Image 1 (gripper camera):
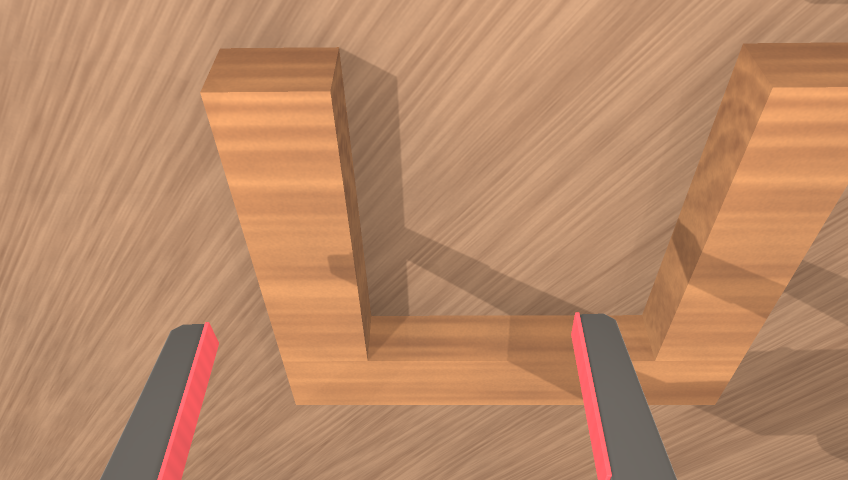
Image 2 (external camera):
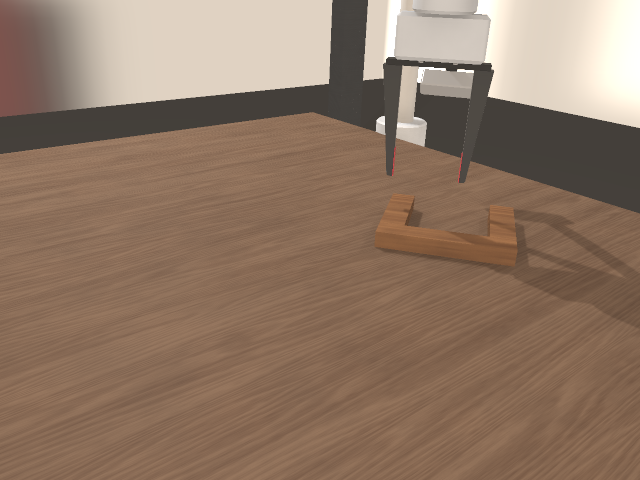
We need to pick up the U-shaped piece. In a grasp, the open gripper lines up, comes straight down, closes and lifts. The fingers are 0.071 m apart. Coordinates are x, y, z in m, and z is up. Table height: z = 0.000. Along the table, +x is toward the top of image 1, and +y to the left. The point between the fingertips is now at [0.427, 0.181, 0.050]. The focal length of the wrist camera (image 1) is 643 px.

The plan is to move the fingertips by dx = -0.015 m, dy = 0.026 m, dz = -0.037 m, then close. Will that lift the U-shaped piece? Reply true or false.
true

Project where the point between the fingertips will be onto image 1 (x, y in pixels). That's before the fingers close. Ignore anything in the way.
[298, 246]
